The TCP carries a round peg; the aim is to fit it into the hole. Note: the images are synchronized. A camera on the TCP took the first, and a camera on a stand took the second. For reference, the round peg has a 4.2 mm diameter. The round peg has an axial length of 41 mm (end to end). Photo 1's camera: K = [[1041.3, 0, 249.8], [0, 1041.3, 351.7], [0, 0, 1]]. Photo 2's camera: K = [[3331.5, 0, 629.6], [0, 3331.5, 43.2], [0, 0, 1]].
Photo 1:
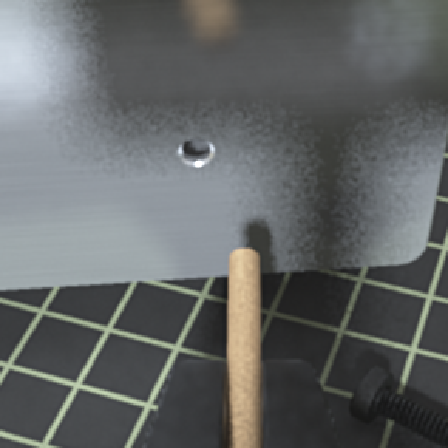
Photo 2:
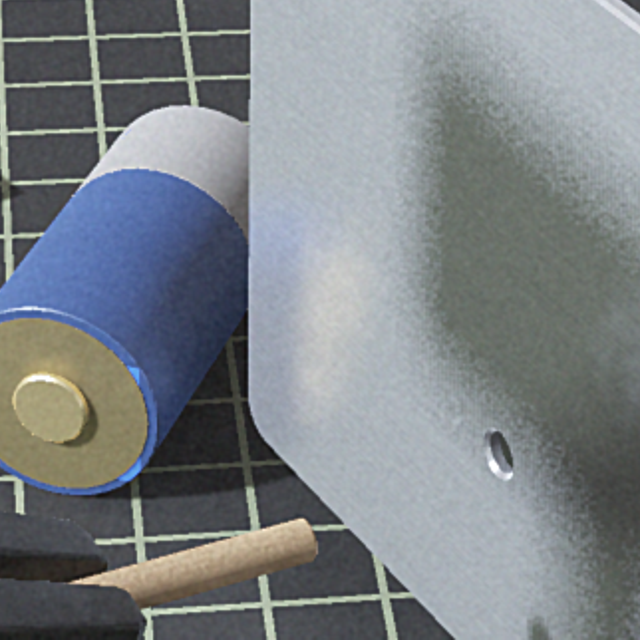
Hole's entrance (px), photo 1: (196, 152)
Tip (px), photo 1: (244, 257)
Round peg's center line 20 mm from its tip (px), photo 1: (243, 372)
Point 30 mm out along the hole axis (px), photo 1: (208, 298)
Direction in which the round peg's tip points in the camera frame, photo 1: [0.00, -0.78, 0.63]
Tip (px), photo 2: (309, 539)
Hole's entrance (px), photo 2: (498, 454)
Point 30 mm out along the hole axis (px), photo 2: (236, 545)
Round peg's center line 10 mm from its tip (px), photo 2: (213, 566)
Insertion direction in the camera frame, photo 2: [0.82, -0.23, 0.52]
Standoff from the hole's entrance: 25.0 mm
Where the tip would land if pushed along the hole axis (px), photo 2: (528, 462)
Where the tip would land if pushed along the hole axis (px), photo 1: (230, 138)
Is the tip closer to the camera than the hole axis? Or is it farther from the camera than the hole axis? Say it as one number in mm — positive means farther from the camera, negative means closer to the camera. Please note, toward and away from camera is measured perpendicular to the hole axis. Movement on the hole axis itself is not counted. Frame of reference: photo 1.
-2.1
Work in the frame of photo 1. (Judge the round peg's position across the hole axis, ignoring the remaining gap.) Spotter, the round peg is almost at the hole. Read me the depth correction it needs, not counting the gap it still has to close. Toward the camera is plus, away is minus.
-2.1 mm
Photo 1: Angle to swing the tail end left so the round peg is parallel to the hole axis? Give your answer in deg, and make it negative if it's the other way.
-5
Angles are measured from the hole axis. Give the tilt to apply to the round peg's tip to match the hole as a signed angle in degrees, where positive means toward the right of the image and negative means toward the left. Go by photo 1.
-5°
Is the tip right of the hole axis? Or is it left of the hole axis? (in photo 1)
Right
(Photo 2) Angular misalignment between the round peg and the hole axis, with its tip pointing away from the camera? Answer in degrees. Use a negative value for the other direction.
-4
